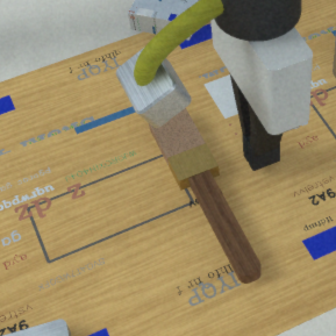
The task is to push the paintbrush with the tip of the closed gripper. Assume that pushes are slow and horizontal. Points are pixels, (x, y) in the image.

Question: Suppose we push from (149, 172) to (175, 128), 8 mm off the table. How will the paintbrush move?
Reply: It slides, and turns clockwise by about 15° (seen from above).
